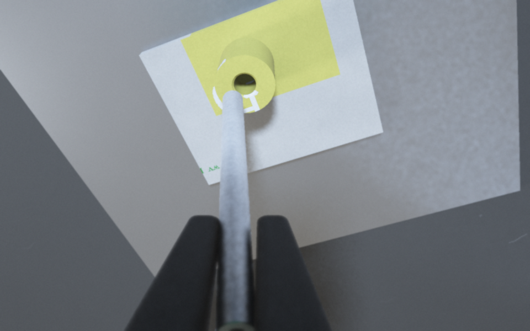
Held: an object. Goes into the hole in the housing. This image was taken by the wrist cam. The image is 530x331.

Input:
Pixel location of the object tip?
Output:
(232, 99)
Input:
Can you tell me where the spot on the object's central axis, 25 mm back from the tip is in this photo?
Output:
(233, 138)
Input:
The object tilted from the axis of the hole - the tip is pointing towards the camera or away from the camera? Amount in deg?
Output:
1° towards
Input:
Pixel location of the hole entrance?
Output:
(244, 85)
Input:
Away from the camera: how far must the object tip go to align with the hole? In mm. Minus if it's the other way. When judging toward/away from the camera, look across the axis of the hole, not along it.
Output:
-1
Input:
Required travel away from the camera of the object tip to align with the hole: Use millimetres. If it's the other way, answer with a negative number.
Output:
-1
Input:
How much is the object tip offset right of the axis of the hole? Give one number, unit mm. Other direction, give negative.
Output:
-3
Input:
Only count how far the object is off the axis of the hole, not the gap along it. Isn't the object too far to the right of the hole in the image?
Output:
No
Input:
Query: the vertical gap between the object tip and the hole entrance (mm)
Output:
11
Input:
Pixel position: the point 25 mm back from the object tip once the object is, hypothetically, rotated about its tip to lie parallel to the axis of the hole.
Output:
(226, 135)
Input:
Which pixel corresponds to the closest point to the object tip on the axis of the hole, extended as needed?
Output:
(243, 97)
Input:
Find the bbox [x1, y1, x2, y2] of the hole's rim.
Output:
[233, 74, 256, 95]
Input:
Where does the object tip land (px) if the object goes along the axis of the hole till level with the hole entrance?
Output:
(234, 87)
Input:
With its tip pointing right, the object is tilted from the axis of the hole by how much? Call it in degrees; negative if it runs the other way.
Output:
-4
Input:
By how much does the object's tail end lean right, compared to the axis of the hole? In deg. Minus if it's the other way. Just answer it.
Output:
4
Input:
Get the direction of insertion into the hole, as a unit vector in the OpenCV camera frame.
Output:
[0.00, -0.55, 0.84]
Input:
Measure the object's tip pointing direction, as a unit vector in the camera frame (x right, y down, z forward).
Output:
[-0.07, -0.57, 0.82]
